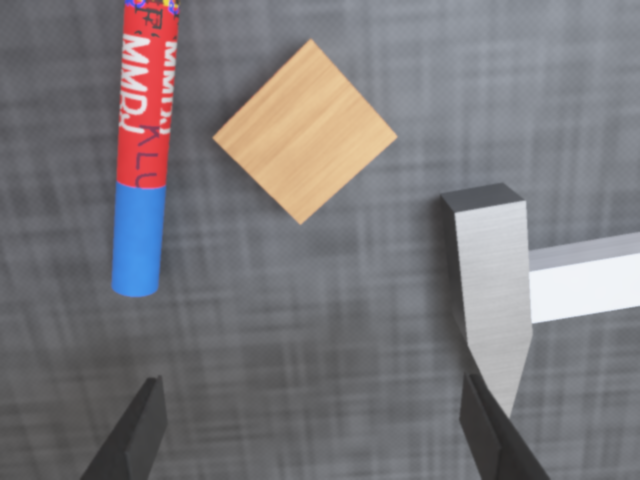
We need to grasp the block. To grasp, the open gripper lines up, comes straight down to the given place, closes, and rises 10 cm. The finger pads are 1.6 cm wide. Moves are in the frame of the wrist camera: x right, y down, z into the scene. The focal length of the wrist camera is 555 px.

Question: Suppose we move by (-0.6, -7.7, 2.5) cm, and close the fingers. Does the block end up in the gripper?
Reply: Yes

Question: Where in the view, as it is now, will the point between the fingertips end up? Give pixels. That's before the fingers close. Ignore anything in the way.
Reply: (295, 132)

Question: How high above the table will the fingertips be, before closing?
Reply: 1.5 cm

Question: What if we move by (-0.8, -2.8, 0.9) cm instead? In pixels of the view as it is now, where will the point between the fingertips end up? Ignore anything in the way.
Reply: (286, 293)
